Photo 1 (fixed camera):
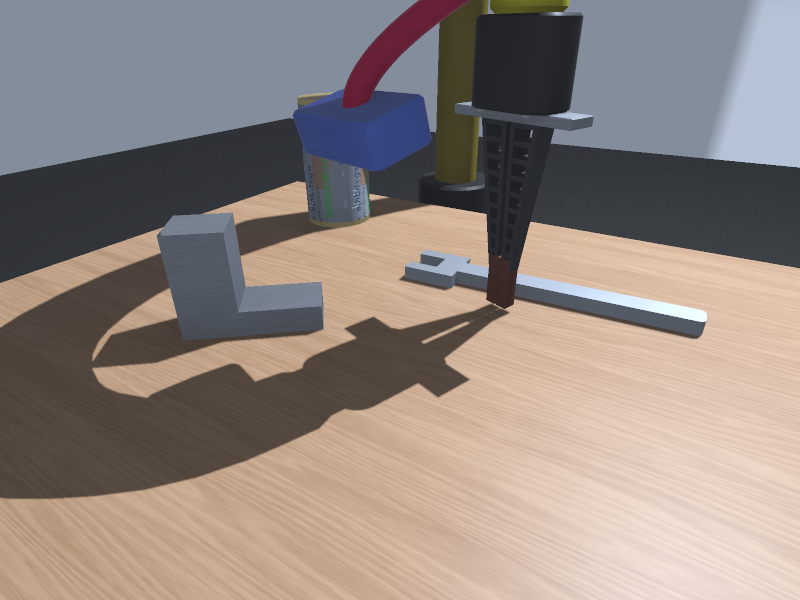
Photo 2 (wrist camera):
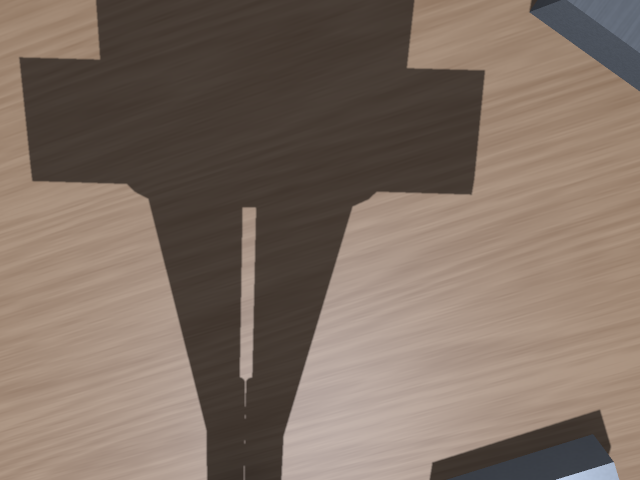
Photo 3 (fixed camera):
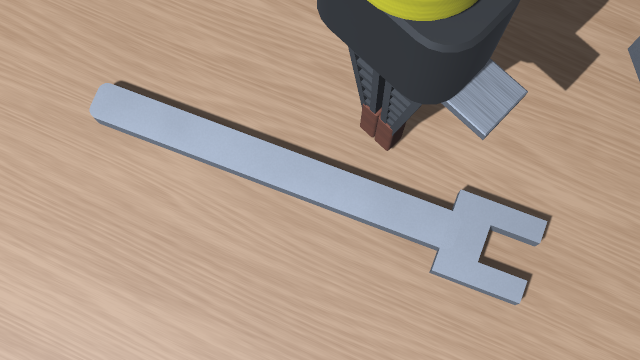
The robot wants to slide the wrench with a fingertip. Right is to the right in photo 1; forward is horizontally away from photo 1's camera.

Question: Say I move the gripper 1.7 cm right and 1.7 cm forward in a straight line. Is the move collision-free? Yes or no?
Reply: No
